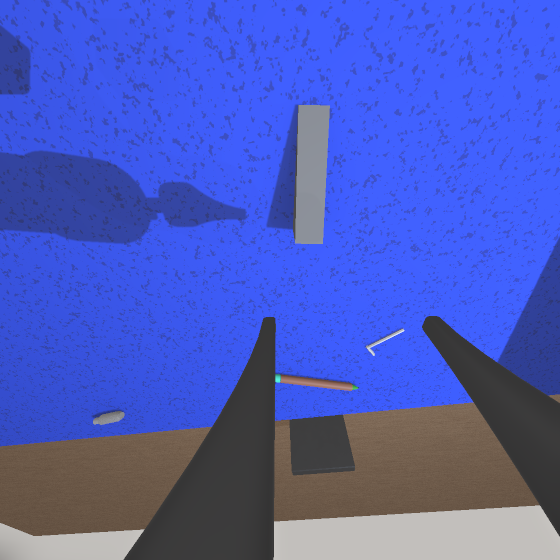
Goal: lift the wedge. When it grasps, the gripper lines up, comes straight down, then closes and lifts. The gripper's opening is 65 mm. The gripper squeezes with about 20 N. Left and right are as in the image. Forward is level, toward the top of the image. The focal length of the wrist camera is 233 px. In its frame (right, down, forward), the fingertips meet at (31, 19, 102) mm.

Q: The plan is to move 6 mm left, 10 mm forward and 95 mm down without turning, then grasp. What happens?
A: The fingers miss it, and close on air.

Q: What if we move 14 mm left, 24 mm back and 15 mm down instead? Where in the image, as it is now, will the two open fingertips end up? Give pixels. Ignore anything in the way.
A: (250, 336) and (369, 336)

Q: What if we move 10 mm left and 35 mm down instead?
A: (257, 281) and (372, 280)

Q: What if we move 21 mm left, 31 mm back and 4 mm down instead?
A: (236, 363) and (360, 362)

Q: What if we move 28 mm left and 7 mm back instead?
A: (214, 335) and (357, 334)

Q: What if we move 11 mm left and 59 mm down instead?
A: (259, 261) and (358, 261)

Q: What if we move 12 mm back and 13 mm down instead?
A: (276, 323) and (402, 323)

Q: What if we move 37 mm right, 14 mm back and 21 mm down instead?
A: (343, 316) and (461, 315)
